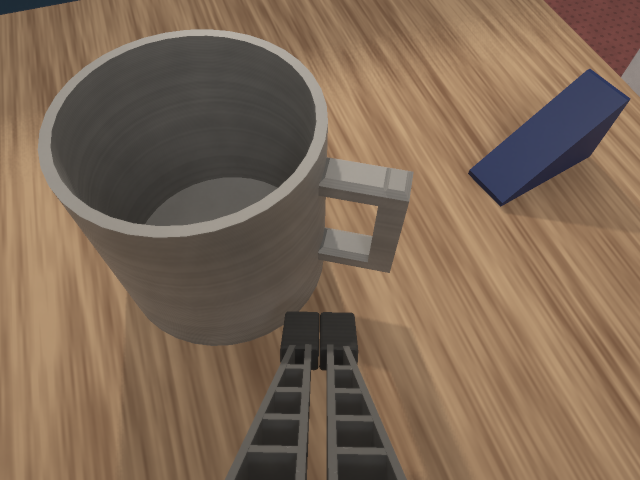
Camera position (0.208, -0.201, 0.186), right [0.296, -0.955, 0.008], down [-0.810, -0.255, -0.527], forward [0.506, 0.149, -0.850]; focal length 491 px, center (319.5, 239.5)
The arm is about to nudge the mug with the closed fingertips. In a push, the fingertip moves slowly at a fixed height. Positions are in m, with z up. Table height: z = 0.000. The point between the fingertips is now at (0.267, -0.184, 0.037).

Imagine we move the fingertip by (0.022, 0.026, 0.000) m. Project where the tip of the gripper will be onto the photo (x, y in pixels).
(269, 245)

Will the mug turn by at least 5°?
No.
